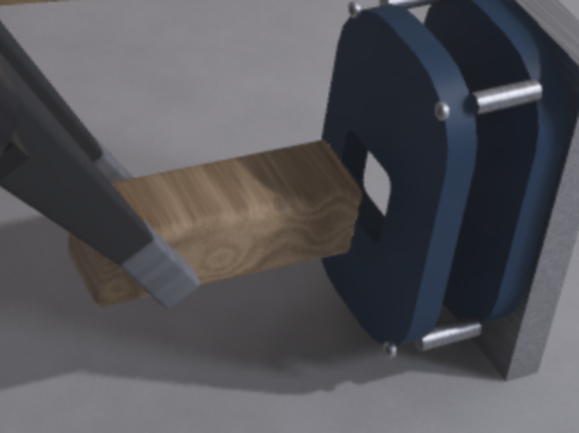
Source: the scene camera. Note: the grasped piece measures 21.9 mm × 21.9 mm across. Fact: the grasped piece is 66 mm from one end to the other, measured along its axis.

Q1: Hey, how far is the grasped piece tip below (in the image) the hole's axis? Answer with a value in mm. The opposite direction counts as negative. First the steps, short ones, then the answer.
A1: Tip at [337, 195], hole at [363, 186]
Gap along the axis ≈ 7.6 mm
Pushed straight in, it lands at [365, 188]
Its miss has a component of 2.4 px toward the bottom of the picture
Scale that way ≈ 4.08 px/mm
Offset = 2.4 / 4.08 = 0.6 mm
So: +0.6
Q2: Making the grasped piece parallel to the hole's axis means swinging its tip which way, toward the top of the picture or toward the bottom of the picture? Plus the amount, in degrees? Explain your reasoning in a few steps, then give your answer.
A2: Tip at [337, 195]
50 mm back along its center line: [149, 235]
If it were straight, that would be at [151, 239]
The difference has a component of 4.7 px toward the top of the picture
At about 4.24 px/mm, that's 4.7 / 4.24 = 1.1 mm
Its rear end leans asin(1.1 / 50) = 1° that way, so its tip points toward the bottom of the picture
So: up, 1°
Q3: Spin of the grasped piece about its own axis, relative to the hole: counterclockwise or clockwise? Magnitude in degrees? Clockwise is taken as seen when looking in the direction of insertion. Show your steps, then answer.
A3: Across its tip, its midline runs from [320, 169] to [356, 221]
Matched to the hole, that would run from [319, 170] to [356, 220]
So it's rolled about 1° clockwise
So: clockwise, 1°
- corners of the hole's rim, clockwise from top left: [348, 124], [392, 180], [378, 248], [335, 192]
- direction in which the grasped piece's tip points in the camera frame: [0.93, -0.18, 0.31]
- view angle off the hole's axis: 63°
